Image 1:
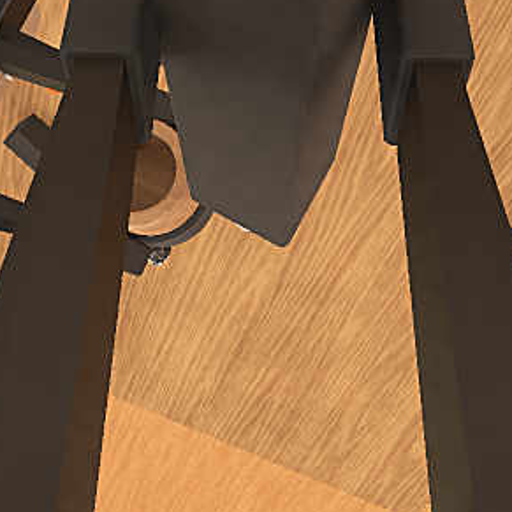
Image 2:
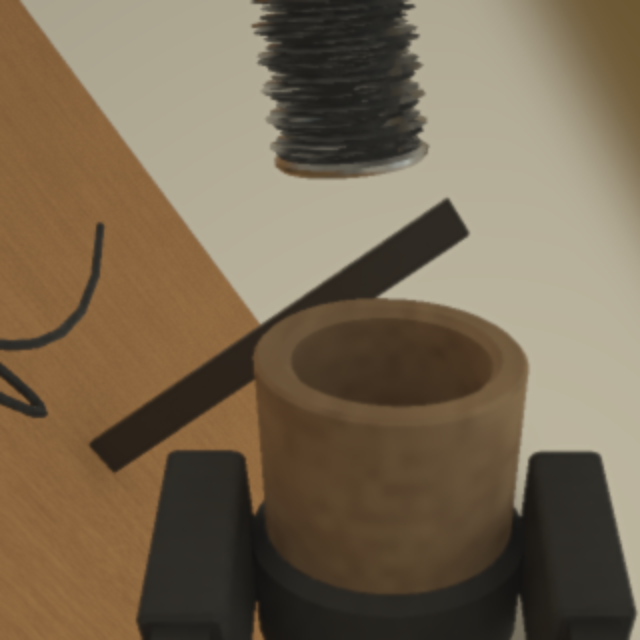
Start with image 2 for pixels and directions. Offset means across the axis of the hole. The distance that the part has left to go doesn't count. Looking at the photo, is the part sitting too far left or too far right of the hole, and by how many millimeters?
Too far left, 3.8 mm
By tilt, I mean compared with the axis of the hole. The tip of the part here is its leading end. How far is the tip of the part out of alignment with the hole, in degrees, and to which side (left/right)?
7 degrees, right
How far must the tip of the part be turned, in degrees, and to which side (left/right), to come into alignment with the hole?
7 degrees, left
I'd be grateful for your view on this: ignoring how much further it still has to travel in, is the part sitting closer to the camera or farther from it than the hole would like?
farther
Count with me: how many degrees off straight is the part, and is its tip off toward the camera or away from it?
5 degrees, toward the camera.
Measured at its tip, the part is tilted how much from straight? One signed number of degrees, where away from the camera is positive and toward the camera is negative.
-5°
